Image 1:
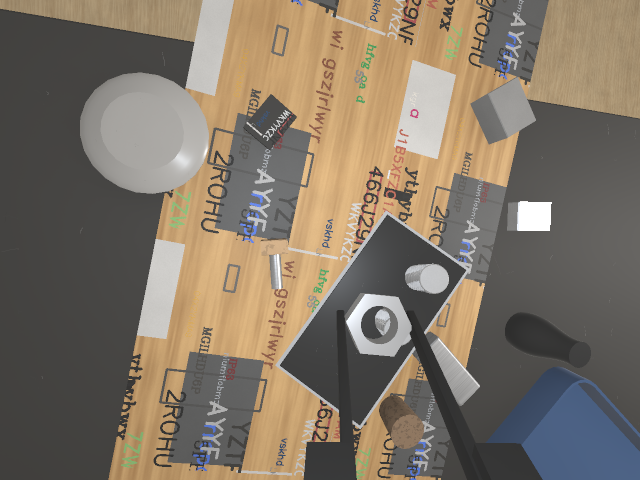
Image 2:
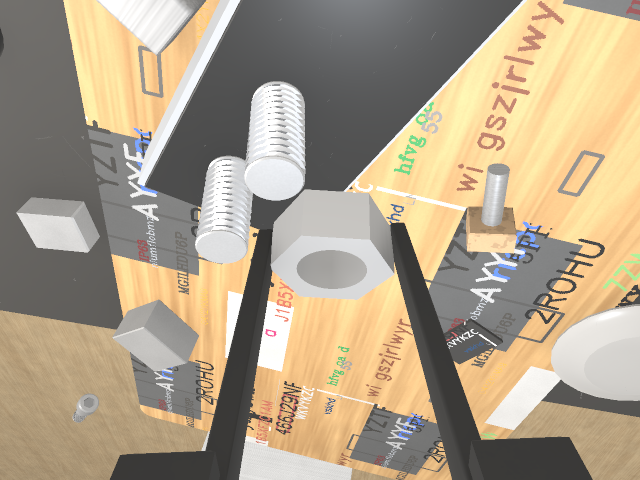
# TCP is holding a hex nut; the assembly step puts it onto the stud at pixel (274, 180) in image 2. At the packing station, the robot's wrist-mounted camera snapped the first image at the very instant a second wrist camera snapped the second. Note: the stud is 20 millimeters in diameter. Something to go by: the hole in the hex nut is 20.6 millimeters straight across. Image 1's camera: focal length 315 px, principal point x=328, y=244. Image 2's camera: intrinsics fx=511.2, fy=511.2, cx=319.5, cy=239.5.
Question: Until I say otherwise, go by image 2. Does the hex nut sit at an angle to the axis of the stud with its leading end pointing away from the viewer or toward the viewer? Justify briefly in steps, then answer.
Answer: Leading end at x=333, y=225
10 mm back along its center line: x=332, y=251
If it were straight, that would be at x=334, y=250
The difference has a component of 1.0 px away from the viewer
At about 2.07 px/mm, that's 1.0 / 2.07 = 0.5 mm
Its back end leans asin(0.5 / 10) = 3° that way, so its leading end points toward the viewer
So: Toward

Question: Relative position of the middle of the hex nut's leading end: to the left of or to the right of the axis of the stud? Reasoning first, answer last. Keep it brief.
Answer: Leading end at x=333, y=225, stud at x=274, y=180
Gap along the axis ≈ 12.9 mm
Pushed straight on, it lands at x=331, y=195
Its miss has a component of 56.7 px to the right
Scale that way ≈ 3.1 px/mm
Offset = 56.7 / 3.1 = 18.3 mm
So: Right

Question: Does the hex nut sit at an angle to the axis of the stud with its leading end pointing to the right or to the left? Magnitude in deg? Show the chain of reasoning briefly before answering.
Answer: Leading end at x=333, y=225
10 mm back along its center line: x=332, y=251
If it were straight, that would be at x=334, y=250
The difference has a component of 2.1 px to the left
At about 3.32 px/mm, that's 2.1 / 3.32 = 0.6 mm
Its back end leans asin(0.6 / 10) = 3° that way, so its leading end points to the right
So: Right, 3°

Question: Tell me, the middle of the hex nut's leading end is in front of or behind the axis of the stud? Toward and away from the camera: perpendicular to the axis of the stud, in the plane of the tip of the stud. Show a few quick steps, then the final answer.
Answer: Image 2: leading end at x=333, y=225, stud at x=274, y=180
Image 1: leading end at x=373, y=321, stud at x=398, y=330
Let g be the gap along the axis, d the offset away from image 2's camera, and s the offset to the right in image 2
s ≈ 18.3 mm
In image 2 it looks 12.8 mm out along the axis: 0.69 g + 0.72 d - 0.06 s = 12.8
In image 1 it looks -14.4 mm out along the axis: 0.27 g - 0.59 d - 0.76 s = -14.4
Solving: g = 13.0 mm, d = 6.8 mm
So: Behind

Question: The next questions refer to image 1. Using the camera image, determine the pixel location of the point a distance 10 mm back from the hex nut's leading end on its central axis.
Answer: x=376, y=323

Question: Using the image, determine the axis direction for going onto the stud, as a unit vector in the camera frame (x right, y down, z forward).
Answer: [0.01, 0.08, 1.00]

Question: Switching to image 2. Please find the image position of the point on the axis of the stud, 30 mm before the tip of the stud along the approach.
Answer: x=271, y=255

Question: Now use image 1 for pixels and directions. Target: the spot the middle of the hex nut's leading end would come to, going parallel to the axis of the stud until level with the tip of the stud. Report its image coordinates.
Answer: x=370, y=317

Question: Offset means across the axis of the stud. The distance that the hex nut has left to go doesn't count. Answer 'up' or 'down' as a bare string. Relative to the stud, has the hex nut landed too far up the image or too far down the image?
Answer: up

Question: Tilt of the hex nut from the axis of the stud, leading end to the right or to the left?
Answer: Left

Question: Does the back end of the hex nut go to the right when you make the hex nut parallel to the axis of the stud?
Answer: No
